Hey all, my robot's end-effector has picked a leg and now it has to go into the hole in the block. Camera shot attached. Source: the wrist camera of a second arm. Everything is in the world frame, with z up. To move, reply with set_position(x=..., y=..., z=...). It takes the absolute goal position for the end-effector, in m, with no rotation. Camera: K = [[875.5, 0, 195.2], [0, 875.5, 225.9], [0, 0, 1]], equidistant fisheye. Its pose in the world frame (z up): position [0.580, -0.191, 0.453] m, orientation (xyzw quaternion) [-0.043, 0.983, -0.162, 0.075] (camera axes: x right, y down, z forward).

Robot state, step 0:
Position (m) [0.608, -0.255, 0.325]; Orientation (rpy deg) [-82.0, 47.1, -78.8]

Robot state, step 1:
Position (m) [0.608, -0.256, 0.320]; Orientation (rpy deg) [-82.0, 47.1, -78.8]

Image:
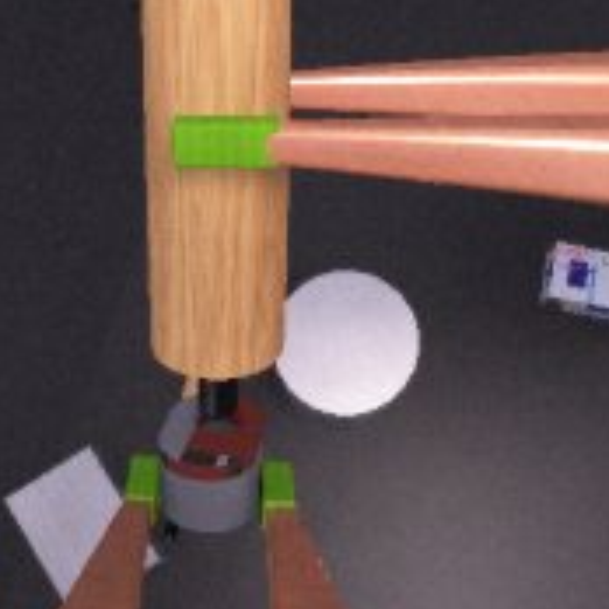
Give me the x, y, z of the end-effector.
[0.608, -0.256, 0.320]
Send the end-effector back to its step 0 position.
set_position(x=0.608, y=-0.255, z=0.325)
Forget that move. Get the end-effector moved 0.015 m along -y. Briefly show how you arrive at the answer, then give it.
Now at [0.608, -0.256, 0.320]
Move by [0.000, -0.015, 0.000]
x: 0.608 + 0.000 = 0.608
y: -0.256 - 0.015 = -0.271
z: 0.320 + 0.000 = 0.320
Final answer: set_position(x=0.608, y=-0.271, z=0.320)
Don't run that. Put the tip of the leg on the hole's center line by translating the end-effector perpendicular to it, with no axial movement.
set_position(x=0.608, y=-0.256, z=0.320)
